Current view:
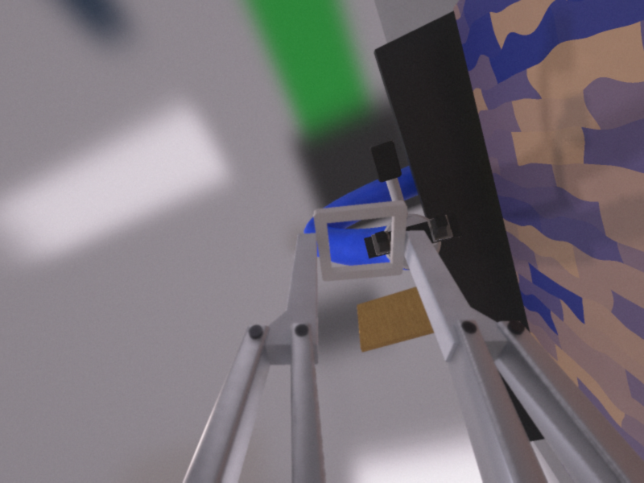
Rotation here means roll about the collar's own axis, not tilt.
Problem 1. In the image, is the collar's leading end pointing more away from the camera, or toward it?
away
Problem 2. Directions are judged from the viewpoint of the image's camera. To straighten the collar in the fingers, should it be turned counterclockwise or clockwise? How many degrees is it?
clockwise, 5°
